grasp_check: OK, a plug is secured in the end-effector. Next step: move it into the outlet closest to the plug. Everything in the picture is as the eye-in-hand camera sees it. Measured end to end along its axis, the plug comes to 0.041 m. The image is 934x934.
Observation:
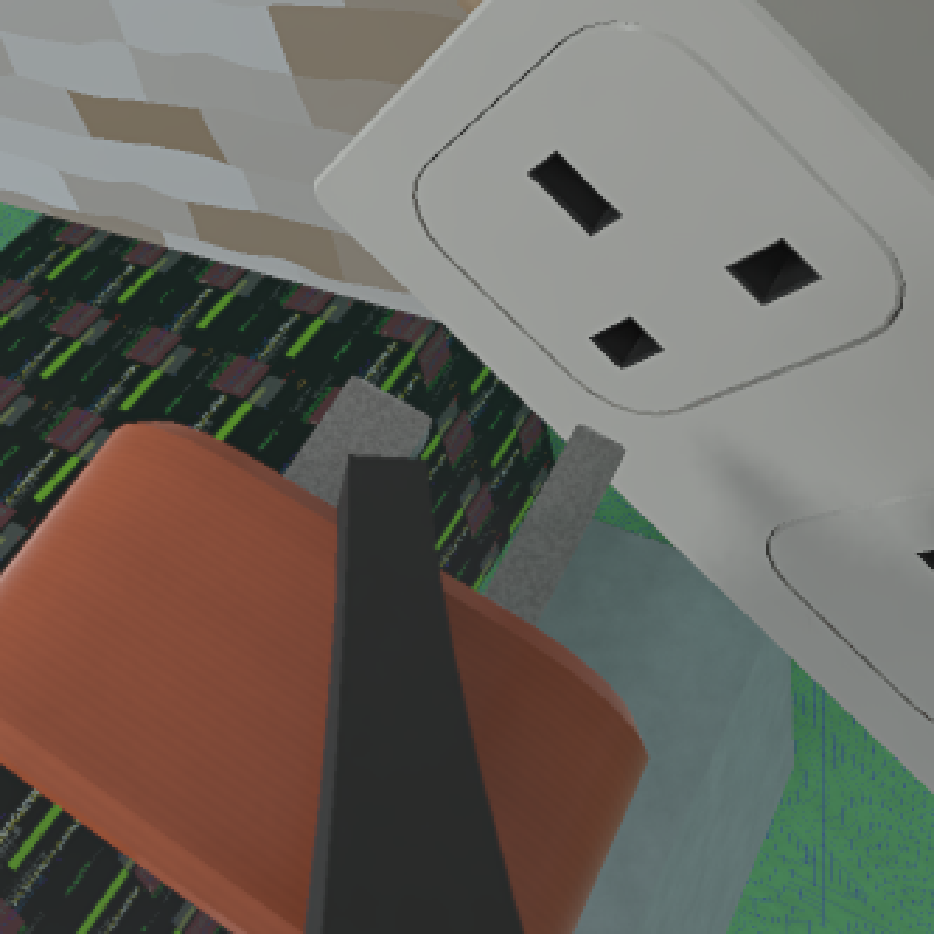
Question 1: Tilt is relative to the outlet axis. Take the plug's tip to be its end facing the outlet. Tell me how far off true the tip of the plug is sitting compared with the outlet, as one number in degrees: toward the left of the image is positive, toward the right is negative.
3°
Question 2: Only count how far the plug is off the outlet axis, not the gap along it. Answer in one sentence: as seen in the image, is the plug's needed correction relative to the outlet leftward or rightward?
Its needed correction is rightward.
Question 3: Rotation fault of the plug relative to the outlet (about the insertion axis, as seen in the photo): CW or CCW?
CCW
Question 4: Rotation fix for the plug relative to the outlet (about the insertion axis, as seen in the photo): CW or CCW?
CW
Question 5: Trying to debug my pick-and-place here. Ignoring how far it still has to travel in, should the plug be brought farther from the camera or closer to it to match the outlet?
Farther
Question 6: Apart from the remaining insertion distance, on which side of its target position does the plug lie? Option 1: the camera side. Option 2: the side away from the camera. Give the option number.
1
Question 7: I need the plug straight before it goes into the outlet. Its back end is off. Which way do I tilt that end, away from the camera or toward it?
Toward the camera.
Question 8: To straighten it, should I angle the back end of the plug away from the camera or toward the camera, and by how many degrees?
Toward the camera, 5 degrees
